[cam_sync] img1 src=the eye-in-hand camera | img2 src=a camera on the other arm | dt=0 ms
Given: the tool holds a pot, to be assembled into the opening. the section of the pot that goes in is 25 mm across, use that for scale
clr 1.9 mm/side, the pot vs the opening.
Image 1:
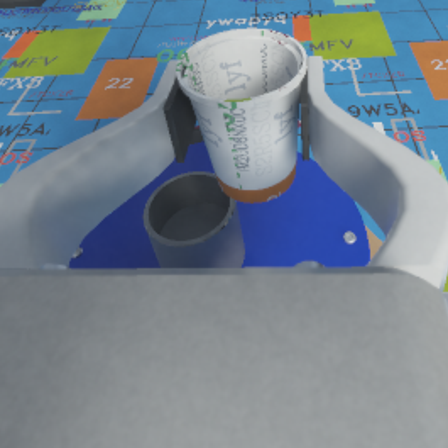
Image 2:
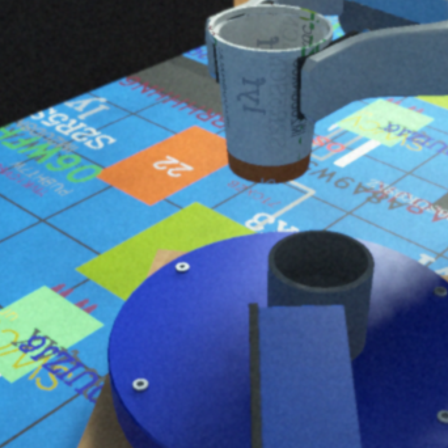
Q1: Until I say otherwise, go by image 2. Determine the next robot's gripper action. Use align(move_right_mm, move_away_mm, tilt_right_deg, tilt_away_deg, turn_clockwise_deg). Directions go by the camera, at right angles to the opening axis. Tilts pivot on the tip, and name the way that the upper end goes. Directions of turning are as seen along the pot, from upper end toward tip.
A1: align(17.2, -20.1, 0, 0, 0)
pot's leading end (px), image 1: (256, 171)
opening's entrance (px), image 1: (189, 205)
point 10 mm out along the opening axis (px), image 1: (184, 186)
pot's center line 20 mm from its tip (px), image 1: (250, 124)
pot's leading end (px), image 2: (268, 163)
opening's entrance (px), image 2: (321, 259)
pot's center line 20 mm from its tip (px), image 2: (269, 102)
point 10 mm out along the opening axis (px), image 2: (323, 231)
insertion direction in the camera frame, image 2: [-0.02, 0.76, 0.65]
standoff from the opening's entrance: 20.9 mm
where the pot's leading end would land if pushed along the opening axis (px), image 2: (267, 220)
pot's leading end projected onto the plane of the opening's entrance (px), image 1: (262, 213)
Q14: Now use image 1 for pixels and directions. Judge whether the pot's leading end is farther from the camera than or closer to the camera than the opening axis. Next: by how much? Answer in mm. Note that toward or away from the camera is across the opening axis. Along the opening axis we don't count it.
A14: 11.3 mm closer
